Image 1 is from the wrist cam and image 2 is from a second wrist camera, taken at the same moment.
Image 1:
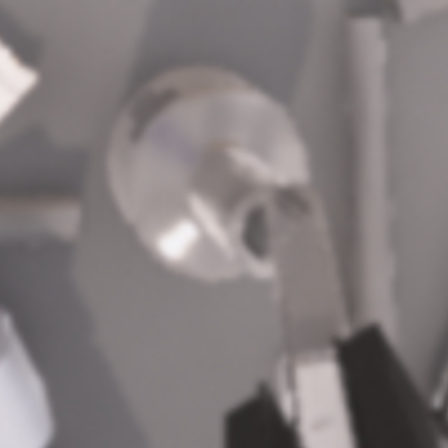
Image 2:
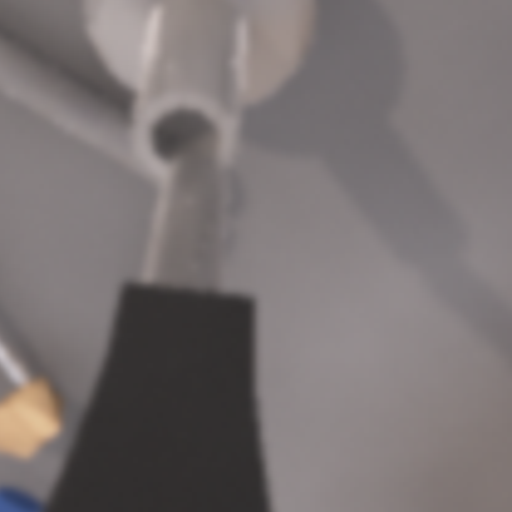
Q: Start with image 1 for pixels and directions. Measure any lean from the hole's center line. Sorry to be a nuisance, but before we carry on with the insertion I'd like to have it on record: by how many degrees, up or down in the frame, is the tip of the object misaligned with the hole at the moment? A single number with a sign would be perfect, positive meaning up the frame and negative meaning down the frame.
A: +9°
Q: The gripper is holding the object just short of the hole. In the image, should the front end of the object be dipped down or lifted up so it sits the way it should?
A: down
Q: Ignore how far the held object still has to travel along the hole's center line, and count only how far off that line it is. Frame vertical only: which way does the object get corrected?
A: Toward the bottom
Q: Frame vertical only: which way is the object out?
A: Toward the top
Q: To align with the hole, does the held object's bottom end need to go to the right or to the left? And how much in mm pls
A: left, 3.1 mm
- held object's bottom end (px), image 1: [293, 208]
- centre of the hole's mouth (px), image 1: [270, 231]
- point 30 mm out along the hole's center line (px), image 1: [325, 286]
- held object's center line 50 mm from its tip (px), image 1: [321, 369]
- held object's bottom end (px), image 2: [195, 182]
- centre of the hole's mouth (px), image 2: [185, 138]
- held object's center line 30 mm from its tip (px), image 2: [184, 265]
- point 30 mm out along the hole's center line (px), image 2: [169, 270]
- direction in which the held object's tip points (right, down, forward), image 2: [0.01, -0.46, 0.89]
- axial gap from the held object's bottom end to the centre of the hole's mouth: 3.6 mm
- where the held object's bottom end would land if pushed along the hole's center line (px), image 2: [197, 168]
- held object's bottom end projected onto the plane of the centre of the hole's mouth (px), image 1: [287, 203]
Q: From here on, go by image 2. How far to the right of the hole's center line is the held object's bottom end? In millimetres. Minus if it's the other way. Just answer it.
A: 2.3
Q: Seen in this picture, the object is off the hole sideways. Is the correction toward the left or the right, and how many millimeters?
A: Toward the left, 2.3 mm
